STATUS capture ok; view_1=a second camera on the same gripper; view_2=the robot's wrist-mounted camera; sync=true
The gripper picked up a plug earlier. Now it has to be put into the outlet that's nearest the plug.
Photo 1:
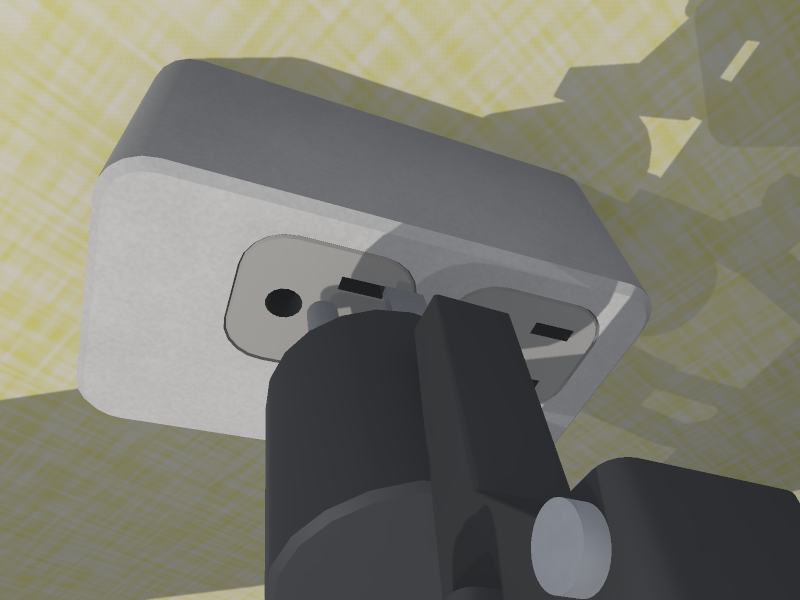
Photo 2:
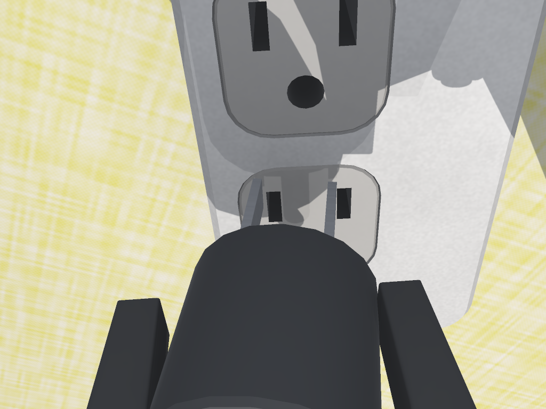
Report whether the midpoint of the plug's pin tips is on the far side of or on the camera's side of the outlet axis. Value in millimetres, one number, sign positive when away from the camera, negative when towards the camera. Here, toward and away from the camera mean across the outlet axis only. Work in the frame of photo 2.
-5.5
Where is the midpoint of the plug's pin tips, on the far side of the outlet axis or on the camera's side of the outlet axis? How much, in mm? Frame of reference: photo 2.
Camera's side, 5.5 mm
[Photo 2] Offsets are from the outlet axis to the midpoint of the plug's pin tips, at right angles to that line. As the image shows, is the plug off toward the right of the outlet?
No
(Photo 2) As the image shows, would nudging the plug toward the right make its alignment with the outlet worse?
No
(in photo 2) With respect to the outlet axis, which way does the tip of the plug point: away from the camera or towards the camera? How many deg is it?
Away, 2.4 degrees
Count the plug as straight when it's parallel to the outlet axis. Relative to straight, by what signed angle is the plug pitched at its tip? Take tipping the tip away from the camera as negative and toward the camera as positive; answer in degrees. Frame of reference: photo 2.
-2.4°
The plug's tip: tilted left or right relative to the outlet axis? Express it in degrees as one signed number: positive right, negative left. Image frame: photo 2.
+6.7
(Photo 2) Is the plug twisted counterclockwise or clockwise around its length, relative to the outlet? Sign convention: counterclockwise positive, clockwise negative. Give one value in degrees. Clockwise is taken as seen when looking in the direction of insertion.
-1.5
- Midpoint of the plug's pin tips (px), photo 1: (358, 319)
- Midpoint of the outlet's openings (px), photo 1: (319, 311)
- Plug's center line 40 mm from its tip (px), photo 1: (401, 534)
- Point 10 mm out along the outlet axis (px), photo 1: (319, 354)
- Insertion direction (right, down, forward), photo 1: [-0.09, -0.63, 0.77]
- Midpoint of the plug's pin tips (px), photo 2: (295, 216)
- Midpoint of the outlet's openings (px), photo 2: (309, 225)
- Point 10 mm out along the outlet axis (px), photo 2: (312, 264)
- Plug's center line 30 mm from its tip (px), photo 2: (275, 356)
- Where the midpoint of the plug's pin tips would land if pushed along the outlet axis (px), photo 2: (294, 204)
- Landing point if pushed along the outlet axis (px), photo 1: (357, 306)
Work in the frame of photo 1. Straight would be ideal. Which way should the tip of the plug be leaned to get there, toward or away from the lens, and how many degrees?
Toward the lens, 5.7°
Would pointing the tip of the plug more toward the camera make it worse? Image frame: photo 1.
No
